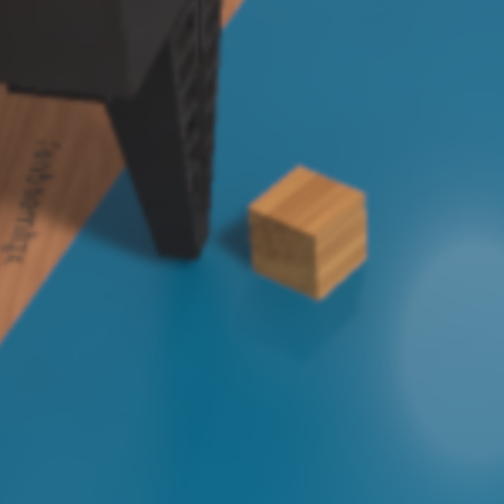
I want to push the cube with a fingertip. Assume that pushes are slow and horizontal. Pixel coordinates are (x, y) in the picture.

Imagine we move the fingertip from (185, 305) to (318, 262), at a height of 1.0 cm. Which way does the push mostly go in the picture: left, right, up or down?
right

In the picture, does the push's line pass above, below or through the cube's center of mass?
Below it

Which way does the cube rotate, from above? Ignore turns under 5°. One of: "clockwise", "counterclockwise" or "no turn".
counterclockwise
